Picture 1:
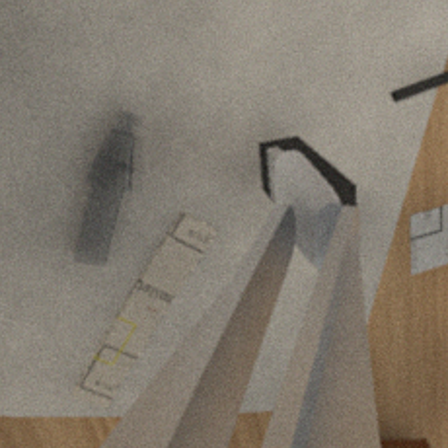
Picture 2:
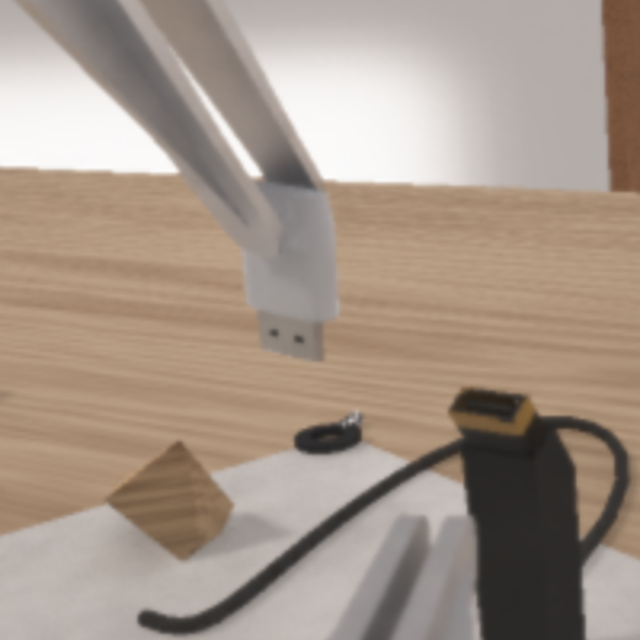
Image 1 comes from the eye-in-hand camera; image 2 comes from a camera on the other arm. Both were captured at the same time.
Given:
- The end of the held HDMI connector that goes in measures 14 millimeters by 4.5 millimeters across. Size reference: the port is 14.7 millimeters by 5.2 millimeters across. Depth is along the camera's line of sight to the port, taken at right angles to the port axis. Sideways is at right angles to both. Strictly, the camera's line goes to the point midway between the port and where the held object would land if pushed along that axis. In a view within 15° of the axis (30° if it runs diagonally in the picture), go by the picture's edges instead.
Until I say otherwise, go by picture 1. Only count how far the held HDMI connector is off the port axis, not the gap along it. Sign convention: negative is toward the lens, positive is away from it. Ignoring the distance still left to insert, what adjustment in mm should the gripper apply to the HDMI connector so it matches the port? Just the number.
26.7

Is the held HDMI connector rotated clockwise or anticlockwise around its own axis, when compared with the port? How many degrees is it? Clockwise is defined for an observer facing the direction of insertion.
0 deg

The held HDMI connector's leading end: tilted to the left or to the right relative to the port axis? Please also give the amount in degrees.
33 deg left

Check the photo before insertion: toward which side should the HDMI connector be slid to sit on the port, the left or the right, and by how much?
The right, 21.6 mm

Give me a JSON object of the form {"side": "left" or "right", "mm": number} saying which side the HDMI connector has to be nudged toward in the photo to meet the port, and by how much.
{"side": "right", "mm": 21.6}
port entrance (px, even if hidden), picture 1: [330, 250]
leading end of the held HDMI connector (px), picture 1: [277, 171]
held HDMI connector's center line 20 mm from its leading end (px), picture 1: [307, 210]
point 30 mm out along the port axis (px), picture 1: [313, 307]
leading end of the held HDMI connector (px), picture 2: [295, 353]
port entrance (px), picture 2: [487, 403]
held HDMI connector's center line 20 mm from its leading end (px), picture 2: [289, 255]
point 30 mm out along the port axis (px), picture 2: [426, 299]
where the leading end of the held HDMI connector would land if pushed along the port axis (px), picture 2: [342, 416]
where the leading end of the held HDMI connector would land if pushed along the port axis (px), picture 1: [293, 143]

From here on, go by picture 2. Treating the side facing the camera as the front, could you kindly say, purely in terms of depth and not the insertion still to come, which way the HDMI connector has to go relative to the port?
Toward the front

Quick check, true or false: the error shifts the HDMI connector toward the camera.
False
